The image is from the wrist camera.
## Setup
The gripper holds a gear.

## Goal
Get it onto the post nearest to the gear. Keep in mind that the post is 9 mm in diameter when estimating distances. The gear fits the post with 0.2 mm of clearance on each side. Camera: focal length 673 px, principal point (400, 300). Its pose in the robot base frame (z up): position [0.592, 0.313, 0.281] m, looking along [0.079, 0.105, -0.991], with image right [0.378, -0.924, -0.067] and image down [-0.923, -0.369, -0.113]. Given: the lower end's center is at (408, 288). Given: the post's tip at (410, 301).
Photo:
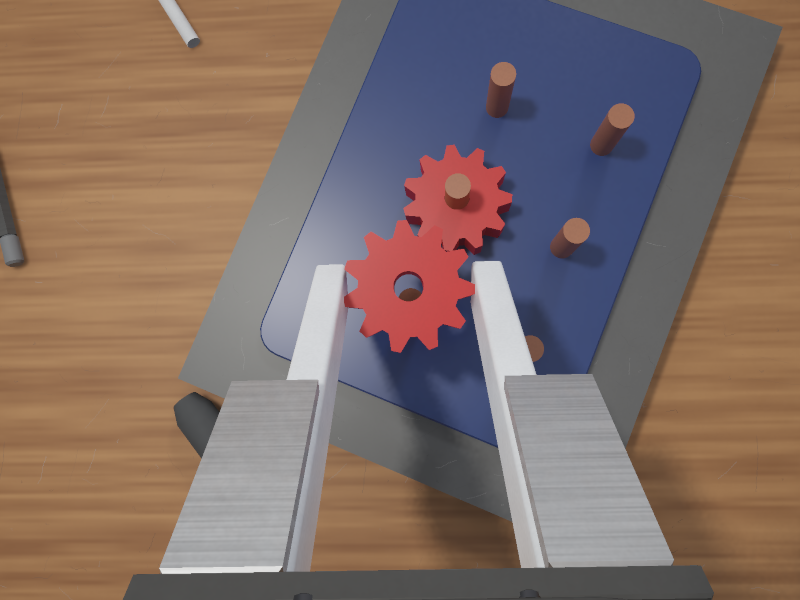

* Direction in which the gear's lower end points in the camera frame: [0.01, 0.03, 1.00]
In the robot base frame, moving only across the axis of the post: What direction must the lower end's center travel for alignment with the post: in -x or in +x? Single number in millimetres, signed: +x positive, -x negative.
-2
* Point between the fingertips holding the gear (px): (409, 283)
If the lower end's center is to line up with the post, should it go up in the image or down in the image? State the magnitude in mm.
Down, 3 mm
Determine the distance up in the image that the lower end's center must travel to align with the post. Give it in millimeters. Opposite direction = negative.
-3
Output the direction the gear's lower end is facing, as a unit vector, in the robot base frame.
[0.05, 0.08, -1.00]
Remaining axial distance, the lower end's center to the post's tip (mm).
Can't tell exactly when looking along the axis: about 5 to 29 mm. A look from the side would help.
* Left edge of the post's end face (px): (397, 301)
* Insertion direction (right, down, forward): [0.07, 0.11, 0.99]
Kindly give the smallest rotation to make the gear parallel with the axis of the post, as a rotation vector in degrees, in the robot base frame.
[-4, 3, 0]
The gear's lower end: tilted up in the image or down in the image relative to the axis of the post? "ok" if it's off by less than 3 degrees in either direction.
Up
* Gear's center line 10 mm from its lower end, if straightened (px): (406, 284)
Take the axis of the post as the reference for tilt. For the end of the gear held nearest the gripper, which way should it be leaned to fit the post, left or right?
left
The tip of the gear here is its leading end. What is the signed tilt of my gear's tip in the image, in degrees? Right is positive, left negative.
-3°
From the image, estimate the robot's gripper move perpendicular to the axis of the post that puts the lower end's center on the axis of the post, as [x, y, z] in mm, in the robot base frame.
[-2.4, -1.1, 0.0]
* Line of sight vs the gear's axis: 3 degrees
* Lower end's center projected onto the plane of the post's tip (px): (410, 293)
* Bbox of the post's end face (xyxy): [397, 288, 423, 314]
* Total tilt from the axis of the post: 5 degrees
